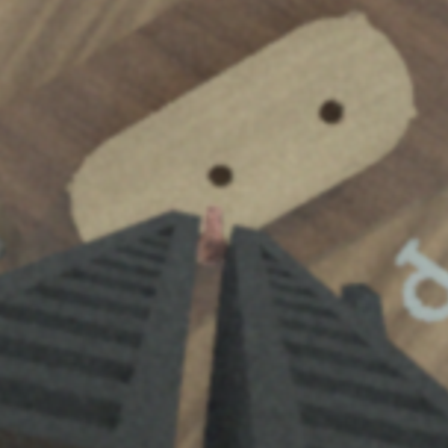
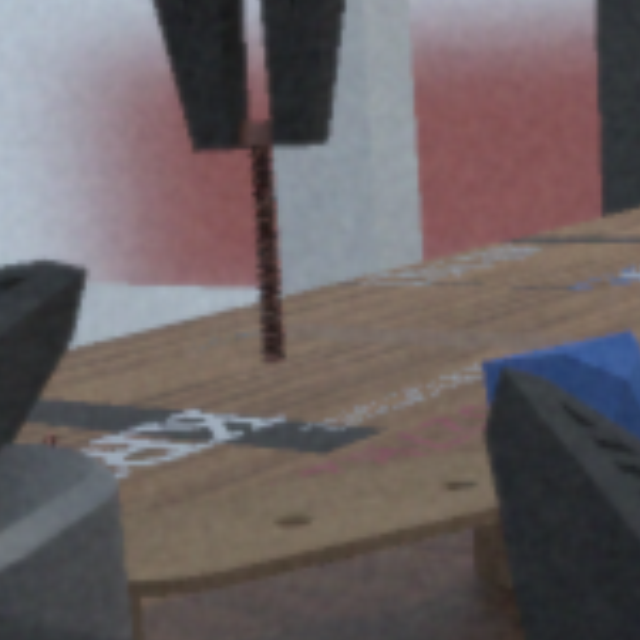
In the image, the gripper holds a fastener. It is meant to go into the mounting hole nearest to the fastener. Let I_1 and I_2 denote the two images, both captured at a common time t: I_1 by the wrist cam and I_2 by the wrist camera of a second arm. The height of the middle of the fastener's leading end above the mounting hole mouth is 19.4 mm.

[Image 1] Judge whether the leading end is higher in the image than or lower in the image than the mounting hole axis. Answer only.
lower
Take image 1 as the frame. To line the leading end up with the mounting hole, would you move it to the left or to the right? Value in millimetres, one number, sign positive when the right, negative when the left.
0.7
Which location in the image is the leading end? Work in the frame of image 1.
(214,213)
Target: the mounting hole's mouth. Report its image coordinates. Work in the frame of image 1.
(220,176)
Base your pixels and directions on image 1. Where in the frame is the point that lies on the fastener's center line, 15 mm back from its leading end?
(212,232)
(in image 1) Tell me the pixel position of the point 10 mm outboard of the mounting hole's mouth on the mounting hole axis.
(219,187)
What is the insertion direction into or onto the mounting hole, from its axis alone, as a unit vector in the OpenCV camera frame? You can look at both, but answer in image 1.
[0.00, -0.26, 0.97]
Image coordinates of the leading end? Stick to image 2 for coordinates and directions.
(274,361)
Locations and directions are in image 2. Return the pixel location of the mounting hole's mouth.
(292,520)
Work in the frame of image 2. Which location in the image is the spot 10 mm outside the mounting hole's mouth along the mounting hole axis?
(286,437)
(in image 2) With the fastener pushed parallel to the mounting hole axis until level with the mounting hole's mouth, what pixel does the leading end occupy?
(286,526)
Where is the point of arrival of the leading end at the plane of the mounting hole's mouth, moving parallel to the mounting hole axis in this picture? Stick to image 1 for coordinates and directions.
(216,190)
